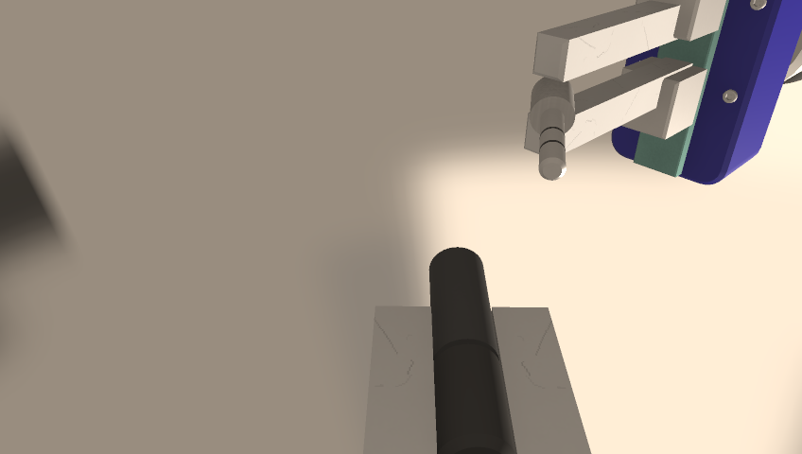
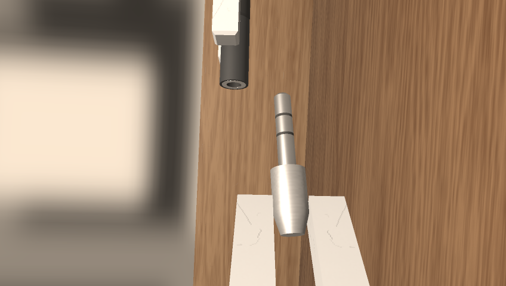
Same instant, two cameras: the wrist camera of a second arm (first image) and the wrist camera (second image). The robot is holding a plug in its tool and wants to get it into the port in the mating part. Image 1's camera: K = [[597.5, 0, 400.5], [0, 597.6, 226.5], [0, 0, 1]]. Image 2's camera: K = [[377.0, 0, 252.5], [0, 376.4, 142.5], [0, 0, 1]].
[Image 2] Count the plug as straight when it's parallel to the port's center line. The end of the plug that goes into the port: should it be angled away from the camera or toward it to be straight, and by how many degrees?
Toward the camera, 11°
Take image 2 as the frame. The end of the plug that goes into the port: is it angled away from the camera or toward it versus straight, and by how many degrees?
Away from the camera, 11°
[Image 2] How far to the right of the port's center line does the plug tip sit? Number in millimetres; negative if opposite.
20.0
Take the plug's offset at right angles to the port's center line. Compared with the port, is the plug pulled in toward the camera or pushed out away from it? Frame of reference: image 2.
Pulled in
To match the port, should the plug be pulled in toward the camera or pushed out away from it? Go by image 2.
Pushed out
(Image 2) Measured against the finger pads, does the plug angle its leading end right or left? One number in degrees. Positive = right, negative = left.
-3
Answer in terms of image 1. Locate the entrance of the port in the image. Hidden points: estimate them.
[456, 269]
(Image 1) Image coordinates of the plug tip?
[552, 170]
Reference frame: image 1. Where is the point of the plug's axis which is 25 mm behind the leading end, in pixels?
[552, 125]
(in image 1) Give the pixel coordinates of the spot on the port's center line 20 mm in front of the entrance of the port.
[451, 225]
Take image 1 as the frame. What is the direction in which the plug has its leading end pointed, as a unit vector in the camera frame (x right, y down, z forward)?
[-0.20, 0.57, -0.80]
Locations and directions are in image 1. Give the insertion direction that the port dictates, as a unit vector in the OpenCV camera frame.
[-0.02, 0.53, -0.85]
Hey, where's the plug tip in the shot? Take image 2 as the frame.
[282, 95]
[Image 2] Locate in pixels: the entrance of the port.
[233, 84]
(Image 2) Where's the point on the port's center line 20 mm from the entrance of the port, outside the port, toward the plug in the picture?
[232, 128]
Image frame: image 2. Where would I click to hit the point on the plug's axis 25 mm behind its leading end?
[286, 156]
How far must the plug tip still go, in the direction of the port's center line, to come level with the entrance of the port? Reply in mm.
12.2 mm
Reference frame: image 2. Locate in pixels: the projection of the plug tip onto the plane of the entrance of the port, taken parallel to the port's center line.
[282, 65]
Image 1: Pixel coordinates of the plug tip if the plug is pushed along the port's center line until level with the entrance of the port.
[563, 196]
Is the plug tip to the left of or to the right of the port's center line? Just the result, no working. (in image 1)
Right
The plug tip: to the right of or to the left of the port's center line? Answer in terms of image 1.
Right
